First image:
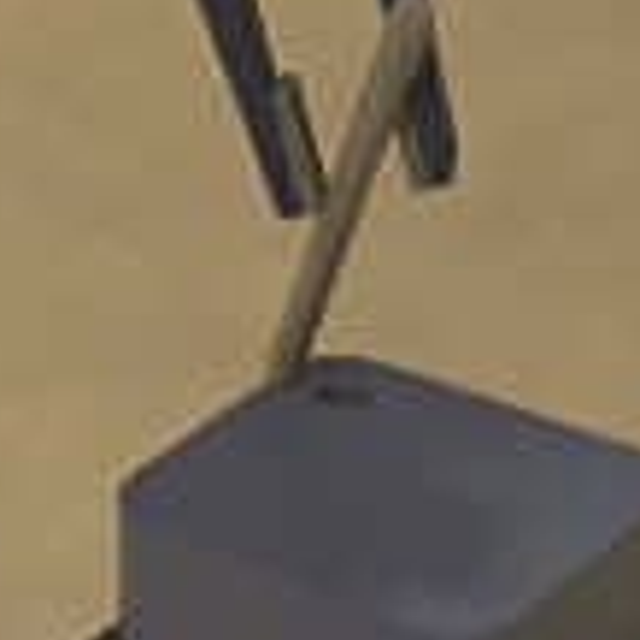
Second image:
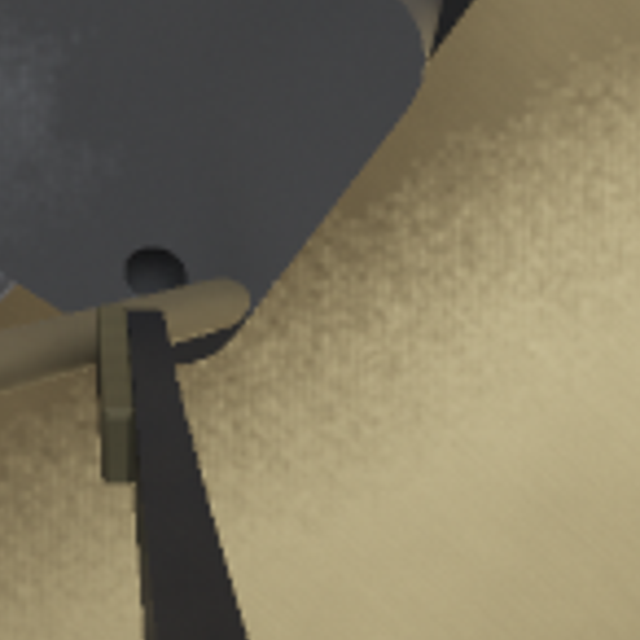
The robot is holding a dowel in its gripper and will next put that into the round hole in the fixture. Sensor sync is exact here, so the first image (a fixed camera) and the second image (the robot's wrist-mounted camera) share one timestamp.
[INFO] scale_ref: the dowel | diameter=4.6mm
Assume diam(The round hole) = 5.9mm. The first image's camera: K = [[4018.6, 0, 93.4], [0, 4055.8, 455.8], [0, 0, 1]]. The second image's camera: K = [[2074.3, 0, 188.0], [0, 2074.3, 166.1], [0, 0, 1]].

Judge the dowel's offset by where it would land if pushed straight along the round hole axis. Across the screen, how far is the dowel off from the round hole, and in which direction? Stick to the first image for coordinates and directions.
7.7 mm to the left
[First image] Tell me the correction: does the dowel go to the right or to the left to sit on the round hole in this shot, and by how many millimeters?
To the right, 7.7 millimeters
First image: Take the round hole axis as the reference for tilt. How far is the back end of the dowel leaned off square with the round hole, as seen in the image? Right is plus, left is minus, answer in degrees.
13°
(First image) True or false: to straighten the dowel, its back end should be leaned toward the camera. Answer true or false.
false
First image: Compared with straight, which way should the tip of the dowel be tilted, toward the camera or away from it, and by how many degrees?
Toward the camera, 22°
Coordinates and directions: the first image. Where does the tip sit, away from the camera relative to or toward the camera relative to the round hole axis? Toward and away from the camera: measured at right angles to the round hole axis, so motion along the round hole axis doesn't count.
away
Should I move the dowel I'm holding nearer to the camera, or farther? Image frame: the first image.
I should move it nearer.
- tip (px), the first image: (279, 379)
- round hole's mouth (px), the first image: (346, 394)
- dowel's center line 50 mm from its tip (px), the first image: (386, 84)
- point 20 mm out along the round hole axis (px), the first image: (348, 237)
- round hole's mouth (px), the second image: (154, 276)
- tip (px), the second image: (234, 299)
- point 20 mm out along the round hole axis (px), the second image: (104, 389)
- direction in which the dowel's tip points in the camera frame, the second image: [0.42, -0.05, 0.90]
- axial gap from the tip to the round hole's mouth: 1.2 mm
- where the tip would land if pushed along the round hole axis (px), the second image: (236, 293)
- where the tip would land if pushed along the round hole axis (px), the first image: (279, 388)
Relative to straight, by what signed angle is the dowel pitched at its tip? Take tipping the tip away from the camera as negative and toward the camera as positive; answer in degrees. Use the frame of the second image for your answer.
-16°
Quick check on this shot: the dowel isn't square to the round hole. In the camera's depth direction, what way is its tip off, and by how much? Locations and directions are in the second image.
Away from the camera, 16°
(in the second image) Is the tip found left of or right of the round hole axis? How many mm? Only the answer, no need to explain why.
right, 7.6 mm
